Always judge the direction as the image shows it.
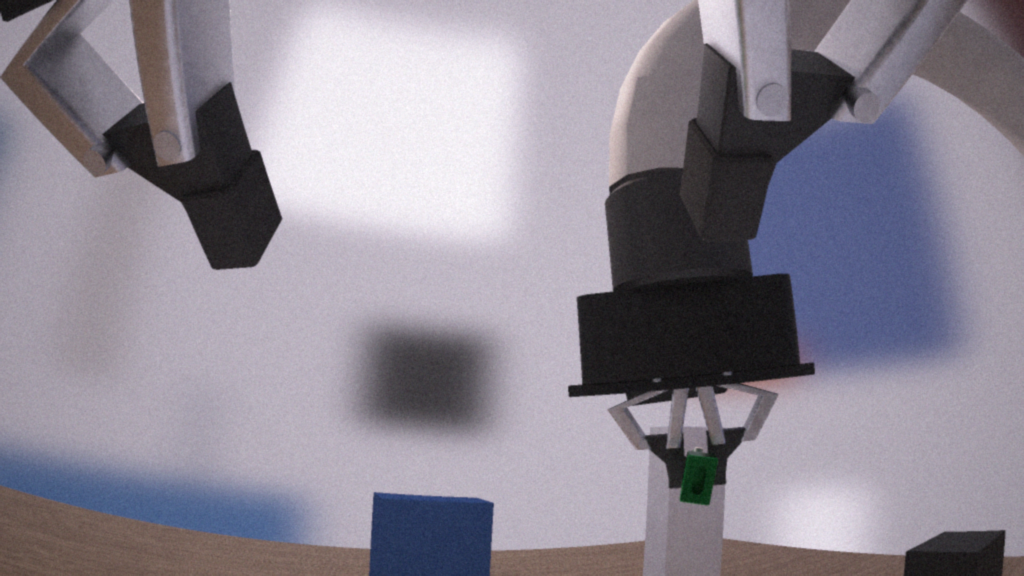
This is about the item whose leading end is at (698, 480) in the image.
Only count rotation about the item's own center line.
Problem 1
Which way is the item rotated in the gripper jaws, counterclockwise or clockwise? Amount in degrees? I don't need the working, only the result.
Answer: 12 degrees clockwise
